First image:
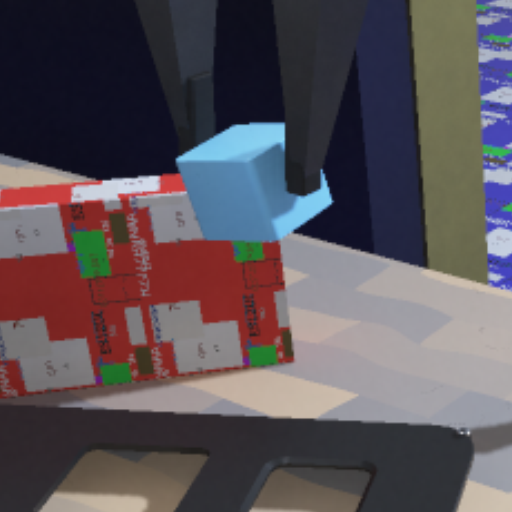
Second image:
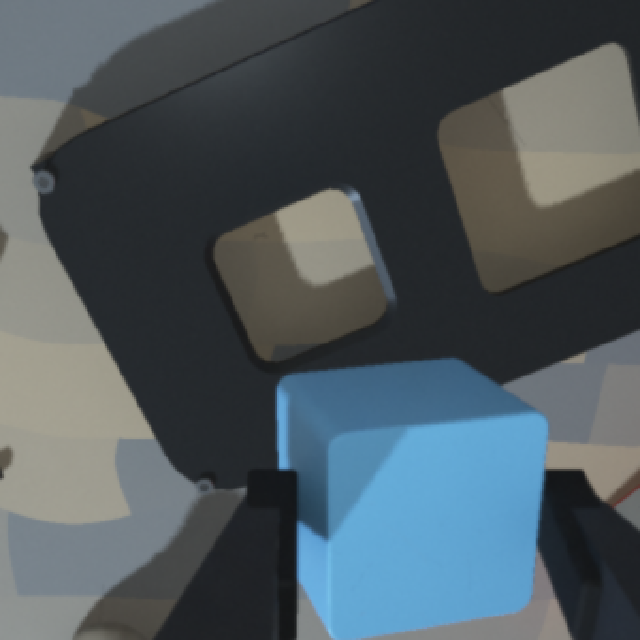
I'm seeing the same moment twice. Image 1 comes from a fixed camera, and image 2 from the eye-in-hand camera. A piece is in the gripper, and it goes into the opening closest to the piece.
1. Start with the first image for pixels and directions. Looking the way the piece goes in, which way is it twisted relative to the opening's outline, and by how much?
Clockwise, 22°
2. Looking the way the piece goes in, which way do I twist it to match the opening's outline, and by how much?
Counterclockwise, 22°
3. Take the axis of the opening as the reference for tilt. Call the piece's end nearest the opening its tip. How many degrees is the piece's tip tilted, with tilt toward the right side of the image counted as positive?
11°
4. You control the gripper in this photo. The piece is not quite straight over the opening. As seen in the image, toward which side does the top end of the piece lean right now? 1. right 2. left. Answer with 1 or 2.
2
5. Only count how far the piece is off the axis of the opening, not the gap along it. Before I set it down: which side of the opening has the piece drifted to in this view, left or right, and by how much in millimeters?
Left, 2 millimeters
